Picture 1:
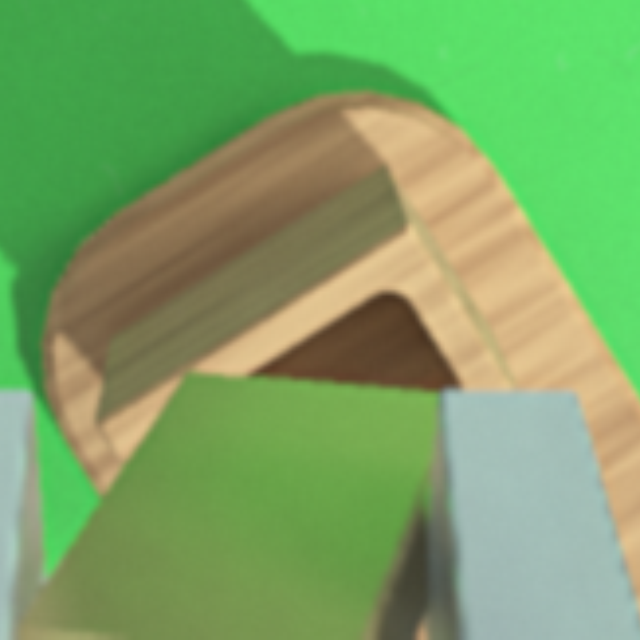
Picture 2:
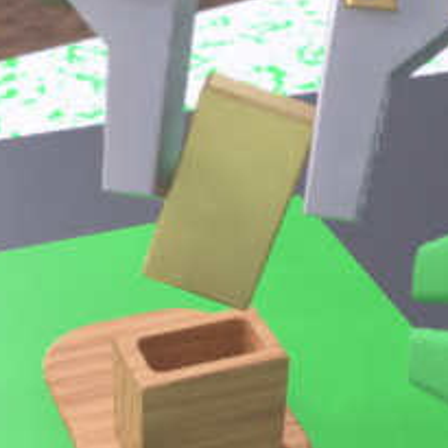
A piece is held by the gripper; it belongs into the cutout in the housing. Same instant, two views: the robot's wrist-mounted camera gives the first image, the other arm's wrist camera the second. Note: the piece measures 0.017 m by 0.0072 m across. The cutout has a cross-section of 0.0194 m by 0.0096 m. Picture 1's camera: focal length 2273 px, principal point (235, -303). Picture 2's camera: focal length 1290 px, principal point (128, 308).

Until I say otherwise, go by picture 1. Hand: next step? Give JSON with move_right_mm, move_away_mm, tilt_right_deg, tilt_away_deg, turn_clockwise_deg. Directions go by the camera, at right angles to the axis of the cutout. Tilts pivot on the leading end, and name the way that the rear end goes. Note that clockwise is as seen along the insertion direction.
{"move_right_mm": -0.6, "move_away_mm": 3.0, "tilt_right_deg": 15, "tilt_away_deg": -6, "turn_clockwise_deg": -32}
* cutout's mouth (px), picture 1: (311, 420)
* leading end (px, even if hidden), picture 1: (323, 435)
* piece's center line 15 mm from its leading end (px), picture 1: (264, 555)
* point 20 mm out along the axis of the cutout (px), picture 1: (323, 523)
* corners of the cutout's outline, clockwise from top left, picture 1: (147, 436), (397, 278), (475, 403), (225, 561)
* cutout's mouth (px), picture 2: (200, 344)
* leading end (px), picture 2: (196, 285)
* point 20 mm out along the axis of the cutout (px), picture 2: (203, 239)
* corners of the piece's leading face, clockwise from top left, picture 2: (152, 260), (247, 294), (242, 311), (144, 276)
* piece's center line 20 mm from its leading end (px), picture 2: (237, 169)
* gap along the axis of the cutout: 13.6 mm
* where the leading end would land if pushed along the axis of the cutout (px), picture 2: (194, 355)
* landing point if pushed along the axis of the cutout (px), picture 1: (315, 372)
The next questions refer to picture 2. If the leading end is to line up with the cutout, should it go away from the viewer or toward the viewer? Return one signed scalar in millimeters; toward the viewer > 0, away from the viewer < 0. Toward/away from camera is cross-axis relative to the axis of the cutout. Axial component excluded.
-3.0
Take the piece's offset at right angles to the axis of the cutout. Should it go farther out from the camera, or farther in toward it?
Farther out from the camera, 3.0 mm.
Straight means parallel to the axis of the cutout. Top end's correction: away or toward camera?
toward
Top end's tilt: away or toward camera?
away
